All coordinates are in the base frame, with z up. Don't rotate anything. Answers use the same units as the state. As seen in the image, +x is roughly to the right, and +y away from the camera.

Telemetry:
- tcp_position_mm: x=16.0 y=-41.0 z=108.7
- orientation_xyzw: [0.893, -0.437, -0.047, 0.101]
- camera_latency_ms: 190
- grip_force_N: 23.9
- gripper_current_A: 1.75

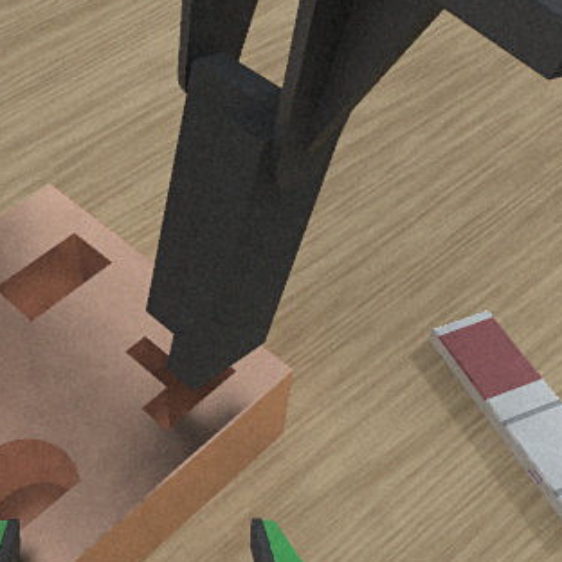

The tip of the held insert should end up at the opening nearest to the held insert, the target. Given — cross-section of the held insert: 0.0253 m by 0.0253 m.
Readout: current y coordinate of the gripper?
-41.0

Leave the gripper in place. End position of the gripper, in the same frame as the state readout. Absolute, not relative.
x=16.0 y=-41.0 z=108.7
